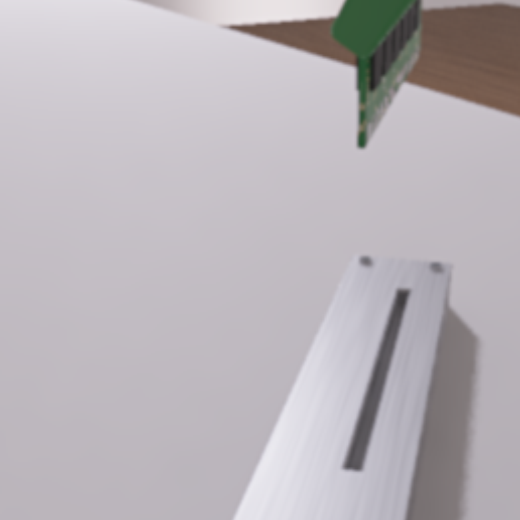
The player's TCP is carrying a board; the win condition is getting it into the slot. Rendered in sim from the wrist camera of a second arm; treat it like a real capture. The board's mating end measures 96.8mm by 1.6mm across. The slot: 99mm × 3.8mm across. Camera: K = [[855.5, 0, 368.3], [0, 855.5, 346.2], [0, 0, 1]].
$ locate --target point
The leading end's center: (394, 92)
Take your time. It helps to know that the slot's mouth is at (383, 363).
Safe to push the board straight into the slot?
Yes. It's lined up and straight, so push it straight in.
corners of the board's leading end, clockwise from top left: (412, 57), (418, 57), (367, 145), (359, 145)
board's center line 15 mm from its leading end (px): (397, 26)
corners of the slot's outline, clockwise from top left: (398, 289), (409, 290), (360, 468), (344, 466)
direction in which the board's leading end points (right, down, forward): [-0.02, 0.87, 0.48]
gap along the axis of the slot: 74.4 mm
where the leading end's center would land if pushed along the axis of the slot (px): (384, 363)
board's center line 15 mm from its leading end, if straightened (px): (397, 26)
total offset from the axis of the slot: 0.6 mm
